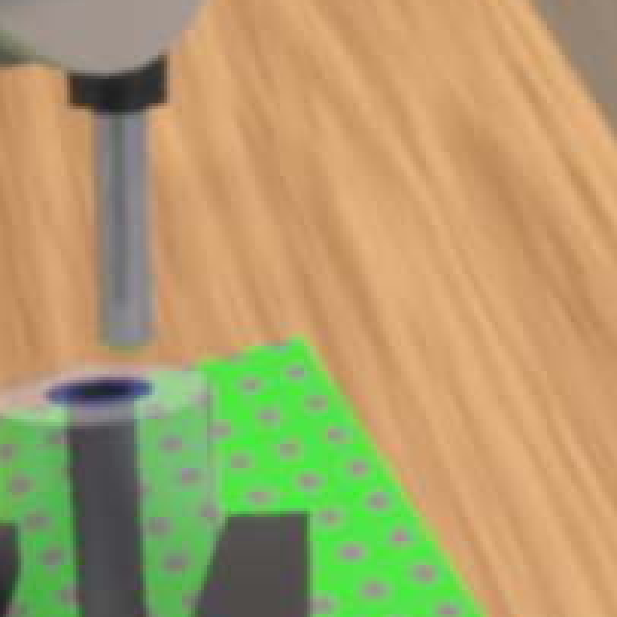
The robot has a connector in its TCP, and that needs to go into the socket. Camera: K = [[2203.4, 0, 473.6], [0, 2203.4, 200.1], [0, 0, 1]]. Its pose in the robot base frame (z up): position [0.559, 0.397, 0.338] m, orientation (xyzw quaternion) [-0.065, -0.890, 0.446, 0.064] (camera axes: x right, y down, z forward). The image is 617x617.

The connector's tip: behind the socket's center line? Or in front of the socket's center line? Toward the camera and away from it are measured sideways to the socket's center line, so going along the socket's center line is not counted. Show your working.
Tip at (126, 346), socket at (99, 391)
Gap along the axis ≈ 0.1 mm
Pushed straight in, it lands at (126, 348)
Its miss has a component of 41.4 px away from the viewer
Scale that way ≈ 3.59 px/mm
Offset = 41.4 / 3.59 = 11.5 mm
So: behind
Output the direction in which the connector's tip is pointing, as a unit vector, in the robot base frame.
[0.02, 0.42, -0.91]
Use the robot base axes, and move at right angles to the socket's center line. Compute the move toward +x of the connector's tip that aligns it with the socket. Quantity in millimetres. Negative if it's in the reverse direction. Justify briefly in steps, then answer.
Move to the right ≈ -2.0 mm, along [-1.00, 0.00, 0.00]
Move away from the viewer ≈ -11.5 mm, along [-0.01, -0.90, -0.44]
x: -2.0 × -1.0 + -11.5 × -0.01 = 2.1 mm
So: 2.1
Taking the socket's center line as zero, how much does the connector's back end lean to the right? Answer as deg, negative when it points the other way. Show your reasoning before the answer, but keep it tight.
Tip at (126, 346)
10 mm back along its center line: (121, 212)
If it were straight, that would be at (118, 212)
The difference has a component of 3.3 px to the right
At about 14.05 px/mm, that's 3.3 / 14.05 = 0.2 mm
Its back end leans asin(0.2 / 10) = 1° that way, so its tip points to the left
So: 1
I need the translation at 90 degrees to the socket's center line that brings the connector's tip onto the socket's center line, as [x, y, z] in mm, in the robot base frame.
[2.1, 10.3, 5.1]
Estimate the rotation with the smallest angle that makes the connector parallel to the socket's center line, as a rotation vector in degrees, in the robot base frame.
[1, 1, 1]
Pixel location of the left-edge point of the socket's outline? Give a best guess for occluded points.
(63, 394)
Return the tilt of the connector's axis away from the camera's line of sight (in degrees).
75°
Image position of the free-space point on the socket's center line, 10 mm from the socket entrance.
(90, 247)
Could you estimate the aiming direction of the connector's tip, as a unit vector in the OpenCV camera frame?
[0.00, 0.98, 0.20]
